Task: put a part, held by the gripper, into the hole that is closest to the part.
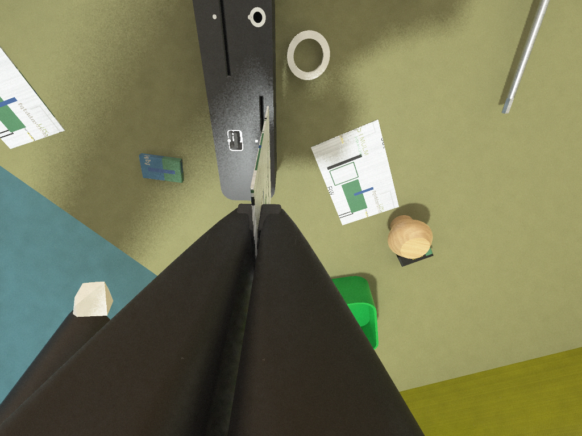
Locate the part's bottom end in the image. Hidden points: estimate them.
[269, 155]
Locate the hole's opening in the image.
[262, 141]
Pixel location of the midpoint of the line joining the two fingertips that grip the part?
[261, 227]
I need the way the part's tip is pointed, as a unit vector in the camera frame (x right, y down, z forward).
[-0.01, -0.59, 0.81]
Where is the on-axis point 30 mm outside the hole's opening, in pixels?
[258, 159]
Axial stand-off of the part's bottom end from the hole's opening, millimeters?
26 mm
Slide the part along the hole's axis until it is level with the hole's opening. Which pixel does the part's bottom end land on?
[271, 139]
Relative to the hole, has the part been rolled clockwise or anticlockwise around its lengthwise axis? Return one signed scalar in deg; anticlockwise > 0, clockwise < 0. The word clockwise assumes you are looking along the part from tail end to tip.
0
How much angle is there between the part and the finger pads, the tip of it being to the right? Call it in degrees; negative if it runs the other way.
-1
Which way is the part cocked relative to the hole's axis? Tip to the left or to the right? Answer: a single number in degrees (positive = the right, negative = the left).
-1
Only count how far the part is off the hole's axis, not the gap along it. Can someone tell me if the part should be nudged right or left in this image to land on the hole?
It should be nudged left.
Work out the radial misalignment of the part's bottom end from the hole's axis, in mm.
6
